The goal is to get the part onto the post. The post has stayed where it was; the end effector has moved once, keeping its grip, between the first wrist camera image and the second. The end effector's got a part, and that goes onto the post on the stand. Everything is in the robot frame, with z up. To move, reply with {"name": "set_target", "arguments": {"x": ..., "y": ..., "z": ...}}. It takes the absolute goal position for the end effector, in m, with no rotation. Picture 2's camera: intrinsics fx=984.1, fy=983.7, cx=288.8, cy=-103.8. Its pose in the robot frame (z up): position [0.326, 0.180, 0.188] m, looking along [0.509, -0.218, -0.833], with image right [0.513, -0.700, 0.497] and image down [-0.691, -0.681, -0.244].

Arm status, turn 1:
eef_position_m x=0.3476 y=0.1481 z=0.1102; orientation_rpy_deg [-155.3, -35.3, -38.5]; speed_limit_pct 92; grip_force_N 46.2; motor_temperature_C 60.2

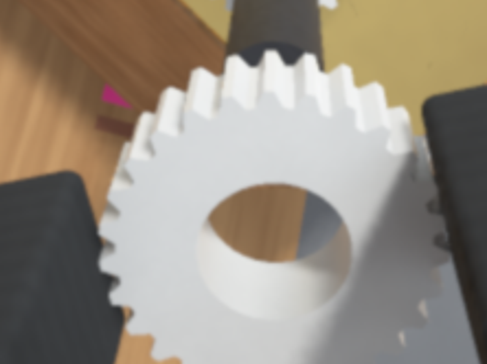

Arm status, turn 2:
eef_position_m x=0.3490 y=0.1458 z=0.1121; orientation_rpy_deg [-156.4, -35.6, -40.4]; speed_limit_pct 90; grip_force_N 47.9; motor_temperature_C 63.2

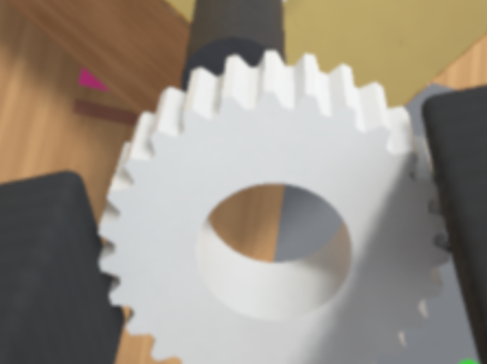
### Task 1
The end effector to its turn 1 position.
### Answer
{"name": "set_target", "arguments": {"x": 0.3476, "y": 0.1481, "z": 0.1102}}

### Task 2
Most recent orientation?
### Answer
[-156.4, -35.6, -40.4]
